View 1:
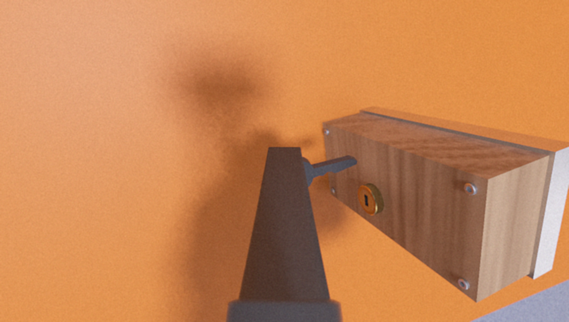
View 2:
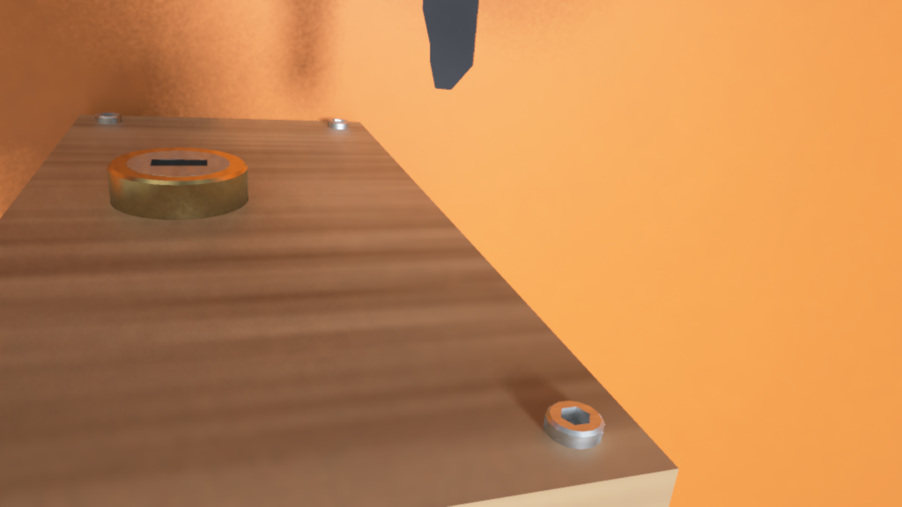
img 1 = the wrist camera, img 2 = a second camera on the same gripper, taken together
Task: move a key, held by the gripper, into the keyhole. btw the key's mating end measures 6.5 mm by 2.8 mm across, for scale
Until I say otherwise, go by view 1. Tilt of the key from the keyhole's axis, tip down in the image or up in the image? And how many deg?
down, 3 degrees
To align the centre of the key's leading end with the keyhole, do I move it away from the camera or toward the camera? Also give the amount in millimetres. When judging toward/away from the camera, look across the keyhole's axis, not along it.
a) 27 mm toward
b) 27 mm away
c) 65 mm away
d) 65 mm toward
b
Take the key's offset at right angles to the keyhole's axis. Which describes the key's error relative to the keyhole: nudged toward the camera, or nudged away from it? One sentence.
It's nudged toward the camera.
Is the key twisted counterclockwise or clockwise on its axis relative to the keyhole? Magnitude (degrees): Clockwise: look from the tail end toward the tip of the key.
clockwise, 23 degrees
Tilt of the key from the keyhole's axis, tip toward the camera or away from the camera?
toward
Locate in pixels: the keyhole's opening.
[366, 200]
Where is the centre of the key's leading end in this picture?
[355, 160]
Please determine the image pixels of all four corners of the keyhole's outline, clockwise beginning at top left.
[364, 193], [367, 196], [368, 207], [365, 204]
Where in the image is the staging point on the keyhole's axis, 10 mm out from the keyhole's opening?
[350, 206]
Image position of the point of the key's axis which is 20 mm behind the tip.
[315, 171]
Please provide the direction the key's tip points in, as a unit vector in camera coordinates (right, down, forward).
[0.94, -0.23, 0.24]
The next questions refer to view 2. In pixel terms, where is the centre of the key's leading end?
[444, 88]
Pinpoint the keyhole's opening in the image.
[179, 163]
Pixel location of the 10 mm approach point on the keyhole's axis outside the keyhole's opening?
[175, 85]
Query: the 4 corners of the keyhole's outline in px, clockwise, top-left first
[151, 159], [207, 160], [207, 166], [149, 166]
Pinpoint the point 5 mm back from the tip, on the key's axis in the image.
[447, 45]
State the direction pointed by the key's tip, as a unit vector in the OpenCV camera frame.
[-0.08, 0.95, 0.30]
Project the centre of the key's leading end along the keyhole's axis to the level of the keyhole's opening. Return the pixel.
[435, 190]
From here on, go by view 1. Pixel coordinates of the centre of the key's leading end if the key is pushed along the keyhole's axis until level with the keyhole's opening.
[378, 153]
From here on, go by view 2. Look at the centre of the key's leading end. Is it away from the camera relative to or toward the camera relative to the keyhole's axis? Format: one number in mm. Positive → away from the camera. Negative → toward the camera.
-8
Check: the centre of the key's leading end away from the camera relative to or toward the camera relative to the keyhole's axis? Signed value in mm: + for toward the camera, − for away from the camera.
8
